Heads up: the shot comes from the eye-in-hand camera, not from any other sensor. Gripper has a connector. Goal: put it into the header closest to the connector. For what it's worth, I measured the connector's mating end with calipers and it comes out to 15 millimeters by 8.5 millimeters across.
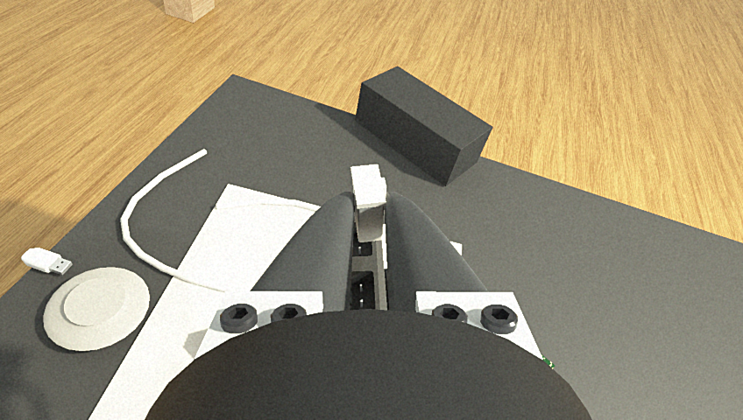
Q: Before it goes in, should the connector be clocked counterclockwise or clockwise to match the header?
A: clockwise
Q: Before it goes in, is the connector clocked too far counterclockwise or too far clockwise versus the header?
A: counterclockwise
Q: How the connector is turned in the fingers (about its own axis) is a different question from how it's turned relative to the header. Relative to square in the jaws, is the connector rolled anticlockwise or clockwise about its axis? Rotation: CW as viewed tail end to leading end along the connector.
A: Anticlockwise
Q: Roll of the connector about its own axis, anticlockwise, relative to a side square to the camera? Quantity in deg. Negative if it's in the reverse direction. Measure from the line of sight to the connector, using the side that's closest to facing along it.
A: 8
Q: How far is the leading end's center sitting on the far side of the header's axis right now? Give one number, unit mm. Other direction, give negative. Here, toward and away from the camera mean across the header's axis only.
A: 0.1
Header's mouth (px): (359,238)
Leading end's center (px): (367,224)
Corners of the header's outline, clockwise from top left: (346,222), (370,221), (372,255), (347,256)
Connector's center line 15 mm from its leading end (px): (367,197)
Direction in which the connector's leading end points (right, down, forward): [0.00, 0.63, 0.77]
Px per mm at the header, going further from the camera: 2.2
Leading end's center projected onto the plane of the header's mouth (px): (368,238)
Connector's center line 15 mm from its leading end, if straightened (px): (367,197)
